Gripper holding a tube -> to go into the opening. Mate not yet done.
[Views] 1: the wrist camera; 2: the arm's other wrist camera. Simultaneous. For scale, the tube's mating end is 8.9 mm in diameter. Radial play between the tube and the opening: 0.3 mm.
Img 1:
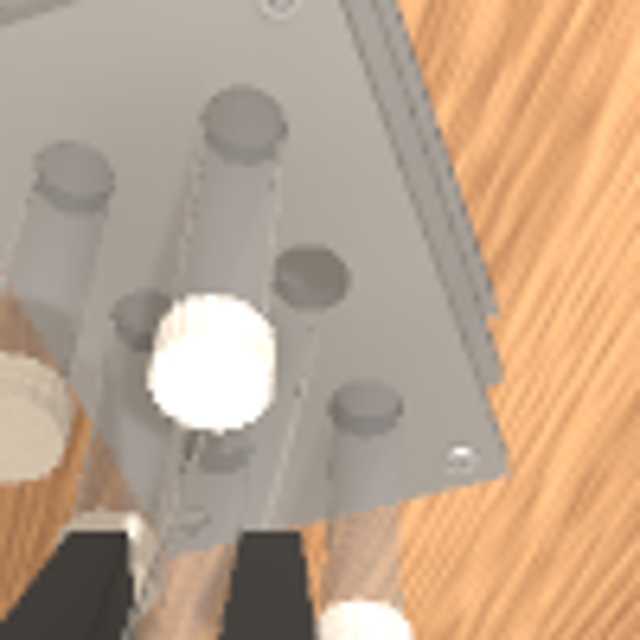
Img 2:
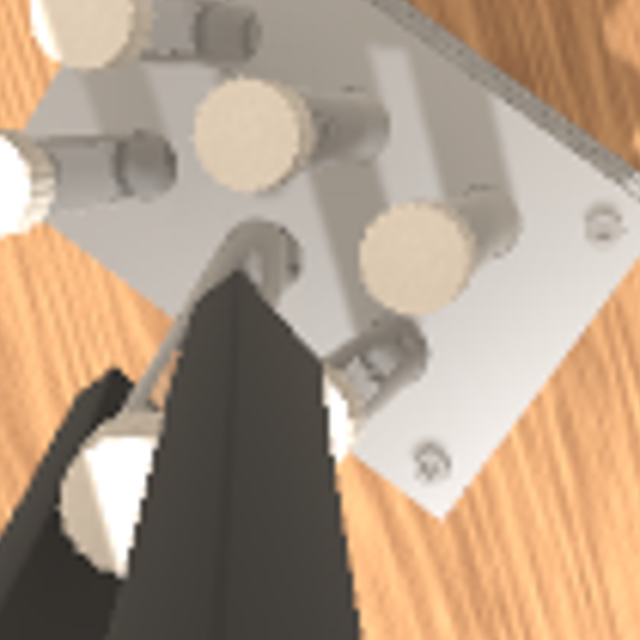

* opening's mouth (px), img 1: [310, 278]
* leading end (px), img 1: [279, 340]
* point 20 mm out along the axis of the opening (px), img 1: [303, 383]
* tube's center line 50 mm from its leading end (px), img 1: [201, 575]
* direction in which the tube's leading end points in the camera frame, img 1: [0.07, -0.57, 0.82]
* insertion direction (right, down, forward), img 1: [0.00, -0.73, 0.68]
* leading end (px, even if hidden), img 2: [257, 252]
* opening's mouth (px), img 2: [268, 258]
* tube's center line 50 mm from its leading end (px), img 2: [199, 375]
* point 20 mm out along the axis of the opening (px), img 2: [219, 275]
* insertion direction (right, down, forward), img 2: [0.21, -0.20, 0.96]
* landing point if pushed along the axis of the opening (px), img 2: [284, 243]
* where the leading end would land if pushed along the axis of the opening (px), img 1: [284, 280]
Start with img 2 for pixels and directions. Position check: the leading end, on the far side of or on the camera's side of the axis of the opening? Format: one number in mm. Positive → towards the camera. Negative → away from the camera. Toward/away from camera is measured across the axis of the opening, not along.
3
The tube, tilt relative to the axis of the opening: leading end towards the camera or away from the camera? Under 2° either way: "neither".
away
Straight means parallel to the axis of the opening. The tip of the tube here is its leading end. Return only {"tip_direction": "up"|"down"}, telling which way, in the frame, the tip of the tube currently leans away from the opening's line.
{"tip_direction": "up"}
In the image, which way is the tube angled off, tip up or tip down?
Tip up
